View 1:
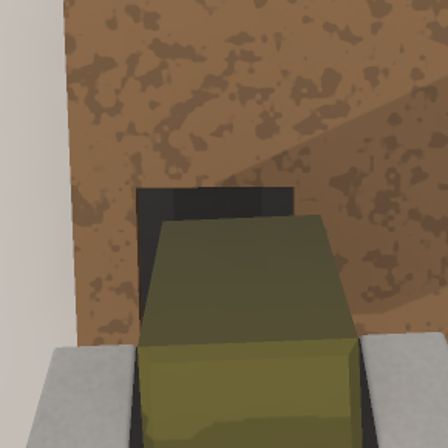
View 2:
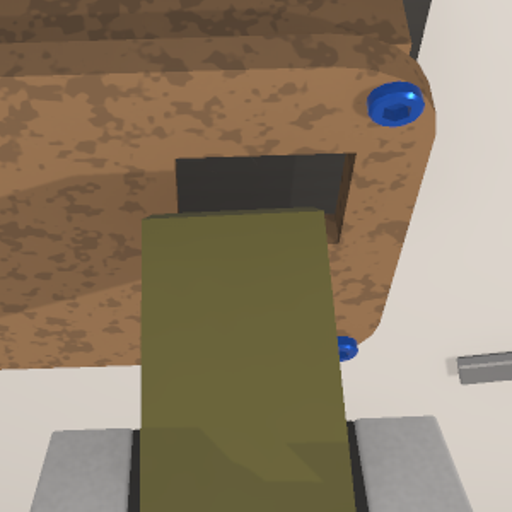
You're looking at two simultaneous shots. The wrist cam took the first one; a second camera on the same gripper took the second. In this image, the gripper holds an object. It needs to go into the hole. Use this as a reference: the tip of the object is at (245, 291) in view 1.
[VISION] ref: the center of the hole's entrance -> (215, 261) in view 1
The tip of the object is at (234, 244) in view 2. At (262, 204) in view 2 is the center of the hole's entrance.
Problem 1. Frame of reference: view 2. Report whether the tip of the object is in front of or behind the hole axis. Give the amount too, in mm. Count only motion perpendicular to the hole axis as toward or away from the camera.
1.4 mm in front
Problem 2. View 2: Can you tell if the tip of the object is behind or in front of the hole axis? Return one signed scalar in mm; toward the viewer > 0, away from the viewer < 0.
1.4
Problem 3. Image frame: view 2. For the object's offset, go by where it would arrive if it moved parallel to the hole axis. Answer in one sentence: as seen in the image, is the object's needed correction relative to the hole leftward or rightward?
Its needed correction is rightward.
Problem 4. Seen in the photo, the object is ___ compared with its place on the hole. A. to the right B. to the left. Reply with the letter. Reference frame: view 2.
B
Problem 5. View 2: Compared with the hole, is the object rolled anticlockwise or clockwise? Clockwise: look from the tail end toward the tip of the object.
anticlockwise
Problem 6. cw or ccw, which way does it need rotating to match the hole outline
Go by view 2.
cw
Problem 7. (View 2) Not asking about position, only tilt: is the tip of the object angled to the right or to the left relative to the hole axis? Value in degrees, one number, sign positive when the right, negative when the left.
0
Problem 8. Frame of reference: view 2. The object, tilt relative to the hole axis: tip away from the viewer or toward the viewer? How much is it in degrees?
5° toward
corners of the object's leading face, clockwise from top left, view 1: (172, 226), (311, 220), (317, 354), (179, 360)
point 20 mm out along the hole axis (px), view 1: (213, 341)
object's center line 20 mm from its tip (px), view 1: (248, 364)
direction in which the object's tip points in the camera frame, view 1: [0.02, -0.10, 0.99]
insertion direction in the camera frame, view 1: [0.02, -0.19, 0.98]
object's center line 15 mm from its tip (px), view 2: (240, 373)
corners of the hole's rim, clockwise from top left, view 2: (174, 158), (356, 152), (338, 243), (179, 248)
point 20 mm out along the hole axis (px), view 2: (275, 363)
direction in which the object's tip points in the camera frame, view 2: [-0.03, -0.83, 0.55]
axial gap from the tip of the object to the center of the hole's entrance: 6.0 mm
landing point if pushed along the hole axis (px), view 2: (231, 199)
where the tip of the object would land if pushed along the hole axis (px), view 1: (244, 269)
